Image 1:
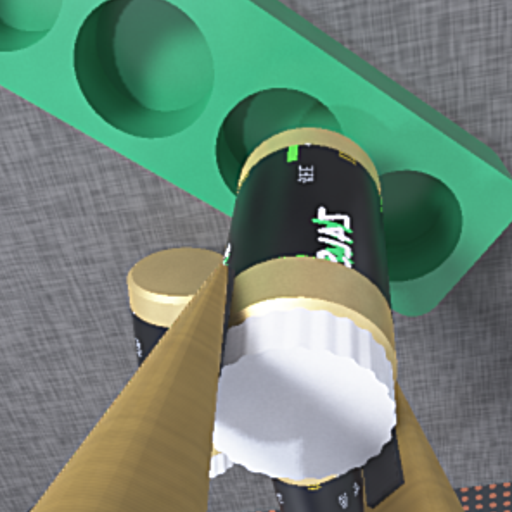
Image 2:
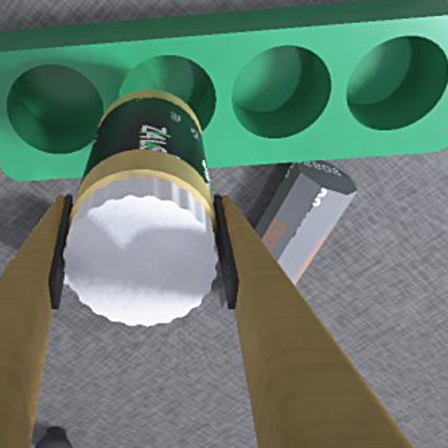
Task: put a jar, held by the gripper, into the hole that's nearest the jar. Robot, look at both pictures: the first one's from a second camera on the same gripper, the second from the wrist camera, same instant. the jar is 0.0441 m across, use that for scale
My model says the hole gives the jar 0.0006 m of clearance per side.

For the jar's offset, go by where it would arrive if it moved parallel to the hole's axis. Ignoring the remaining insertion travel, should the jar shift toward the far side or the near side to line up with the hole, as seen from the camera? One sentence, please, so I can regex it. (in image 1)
It should shift toward the near side.
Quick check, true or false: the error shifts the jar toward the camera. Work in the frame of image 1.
False
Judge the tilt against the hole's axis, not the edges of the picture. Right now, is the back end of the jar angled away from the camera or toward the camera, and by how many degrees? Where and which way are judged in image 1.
Away from the camera, 7 degrees
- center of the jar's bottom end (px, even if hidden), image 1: [309, 190]
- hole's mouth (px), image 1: [280, 154]
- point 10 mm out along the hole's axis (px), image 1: [280, 165]
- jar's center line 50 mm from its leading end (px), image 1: [304, 286]
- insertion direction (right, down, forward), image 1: [0.00, -0.57, 0.82]
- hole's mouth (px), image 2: [167, 103]
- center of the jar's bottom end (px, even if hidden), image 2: [149, 139]
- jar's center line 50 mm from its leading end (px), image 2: [145, 190]
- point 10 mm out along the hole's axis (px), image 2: [168, 112]
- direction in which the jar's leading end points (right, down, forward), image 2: [0.04, -0.46, 0.88]
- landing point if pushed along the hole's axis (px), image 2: [148, 111]
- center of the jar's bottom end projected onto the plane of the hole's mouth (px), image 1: [308, 159]
